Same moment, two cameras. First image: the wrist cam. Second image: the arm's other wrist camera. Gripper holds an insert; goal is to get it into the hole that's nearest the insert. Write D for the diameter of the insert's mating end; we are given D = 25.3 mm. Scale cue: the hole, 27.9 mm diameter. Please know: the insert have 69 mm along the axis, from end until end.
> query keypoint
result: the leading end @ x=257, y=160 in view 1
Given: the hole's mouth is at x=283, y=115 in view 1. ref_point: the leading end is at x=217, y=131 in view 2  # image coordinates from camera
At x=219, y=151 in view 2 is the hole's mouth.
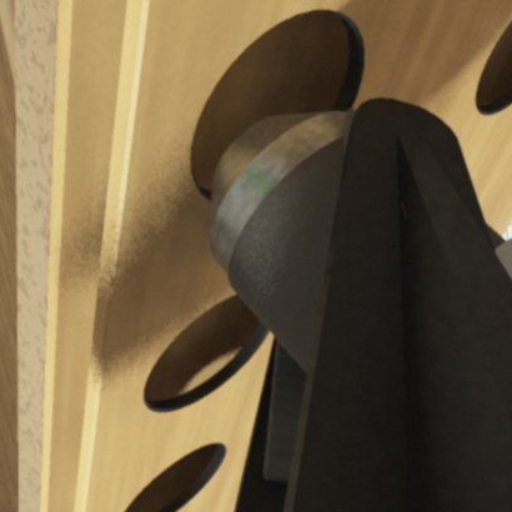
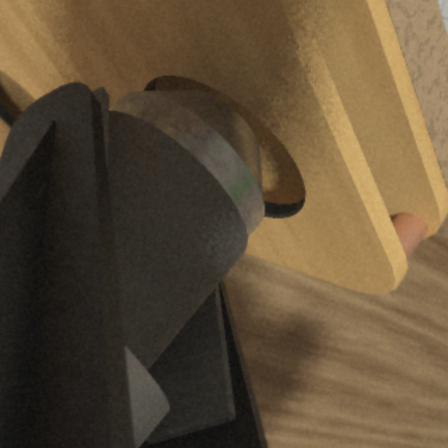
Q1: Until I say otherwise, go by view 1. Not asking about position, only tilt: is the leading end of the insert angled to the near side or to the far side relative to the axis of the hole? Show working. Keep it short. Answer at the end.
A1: Leading end at x=257, y=160
10 mm back along its center line: x=307, y=211
If it were straight, that would be at x=308, y=208
The difference has a component of 1.2 px to the far side
At about 3.62 px/mm, that's 1.2 / 3.62 = 0.3 mm
Its tail end leans asin(0.3 / 10) = 2° that way, so its leading end points to the near side
Answer: Near side
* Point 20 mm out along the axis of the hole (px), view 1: x=393, y=211
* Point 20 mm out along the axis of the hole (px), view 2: x=135, y=253
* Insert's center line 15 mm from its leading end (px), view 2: x=147, y=207
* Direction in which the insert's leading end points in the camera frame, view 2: [0.65, -0.72, 0.25]
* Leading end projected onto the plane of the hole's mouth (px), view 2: x=221, y=127
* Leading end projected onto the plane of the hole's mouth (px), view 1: x=252, y=157
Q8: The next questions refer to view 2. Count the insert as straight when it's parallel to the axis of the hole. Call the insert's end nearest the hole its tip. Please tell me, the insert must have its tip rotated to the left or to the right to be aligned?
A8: To the left.
